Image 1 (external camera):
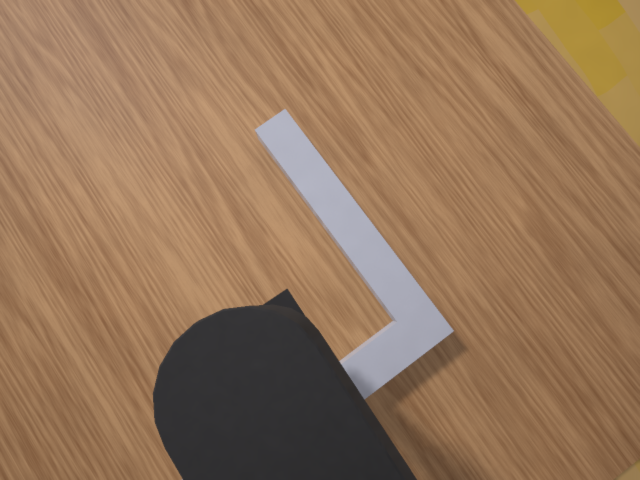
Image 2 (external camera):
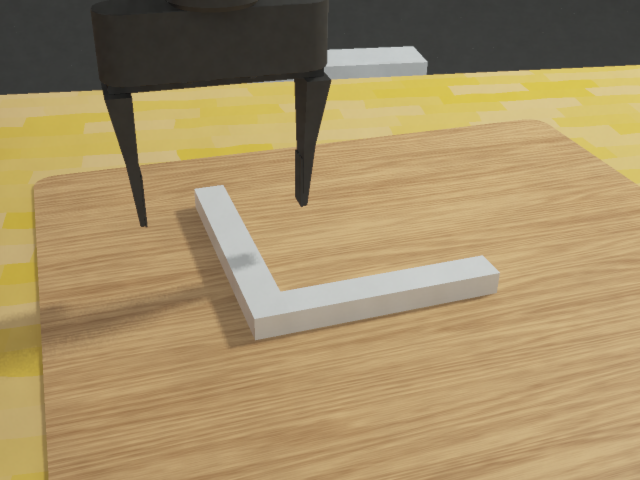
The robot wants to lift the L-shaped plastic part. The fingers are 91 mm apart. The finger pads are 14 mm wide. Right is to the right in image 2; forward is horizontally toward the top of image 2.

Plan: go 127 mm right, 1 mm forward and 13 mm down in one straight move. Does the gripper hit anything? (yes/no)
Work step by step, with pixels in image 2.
Path of the gripper's tip: (224, 211) to (435, 232)
Height above the table: 45 mm to 33 mm
Nothing is in the way.
Answer: no
